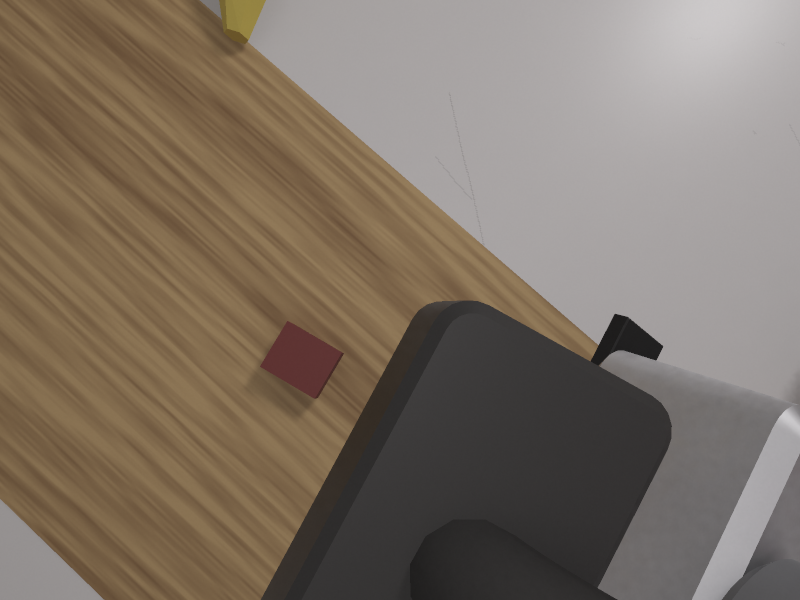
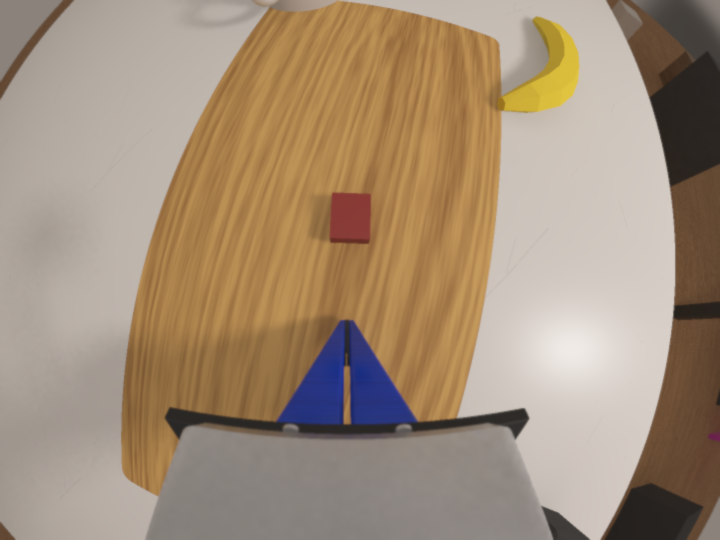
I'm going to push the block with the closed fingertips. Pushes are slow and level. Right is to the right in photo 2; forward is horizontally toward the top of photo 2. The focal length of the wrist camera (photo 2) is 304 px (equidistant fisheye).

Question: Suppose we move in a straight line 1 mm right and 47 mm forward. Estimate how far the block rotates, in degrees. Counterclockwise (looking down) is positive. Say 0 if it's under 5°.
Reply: 0
